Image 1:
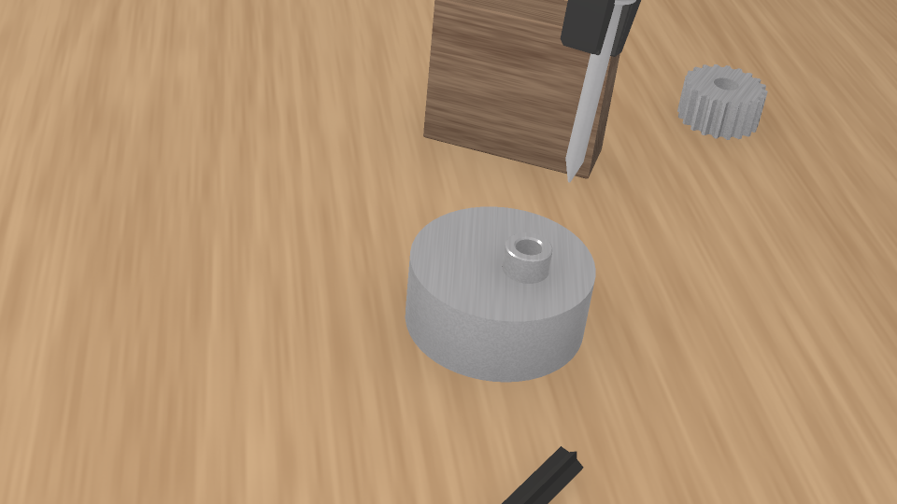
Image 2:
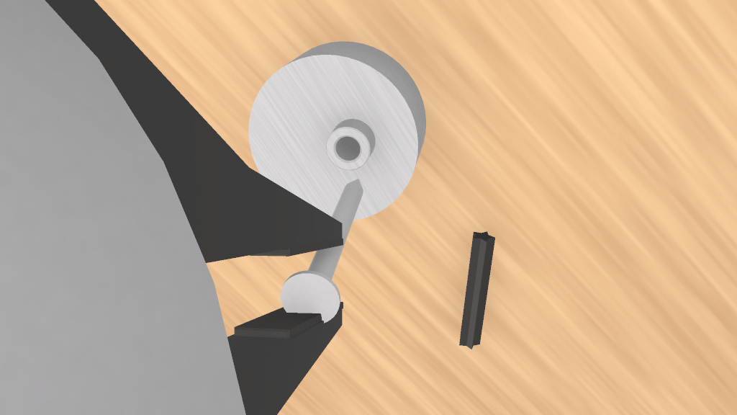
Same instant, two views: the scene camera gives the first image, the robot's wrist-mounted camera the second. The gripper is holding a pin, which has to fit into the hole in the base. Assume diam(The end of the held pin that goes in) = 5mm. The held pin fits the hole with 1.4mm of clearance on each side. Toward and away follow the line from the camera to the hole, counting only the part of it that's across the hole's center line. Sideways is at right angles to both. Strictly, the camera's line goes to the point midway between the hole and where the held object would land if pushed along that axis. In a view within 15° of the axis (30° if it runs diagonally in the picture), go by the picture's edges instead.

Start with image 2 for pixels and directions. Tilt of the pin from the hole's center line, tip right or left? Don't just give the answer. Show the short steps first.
Tip at (357, 180)
50 mm back along its center line: (319, 274)
If it were straight, that would be at (305, 274)
The difference has a component of 11.9 px right
At about 5.11 px/mm, that's 11.9 / 5.11 = 2.3 mm
Its rear end leans asin(2.3 / 50) = 3° that way, so its tip points left
Answer: left

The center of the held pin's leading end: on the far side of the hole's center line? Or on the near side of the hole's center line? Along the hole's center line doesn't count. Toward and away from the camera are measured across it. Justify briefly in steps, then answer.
Image 2: tip at (357, 180), hole at (347, 149)
Image 1: tip at (569, 181), hole at (529, 245)
Let g be the gap along the axis, d the offset away from image 2's camera, and s the offset to the right in image 2
s ≈ 7.1 mm
In image 2 it looks 5.3 mm out along the axis: 0.39 g + 0.92 d - 0.04 s = 5.3
In image 1 it looks 19.5 mm out along the axis: 0.81 g - 0.32 d - 0.5 s = 19.5
Solving: g = 26.4 mm, d = -5.1 mm
Answer: near side
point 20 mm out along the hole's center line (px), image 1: (537, 190)
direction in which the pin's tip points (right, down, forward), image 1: [-0.13, 0.77, 0.62]
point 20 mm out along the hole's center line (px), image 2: (331, 172)
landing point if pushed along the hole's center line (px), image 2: (375, 148)
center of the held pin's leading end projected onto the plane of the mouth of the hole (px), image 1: (555, 256)
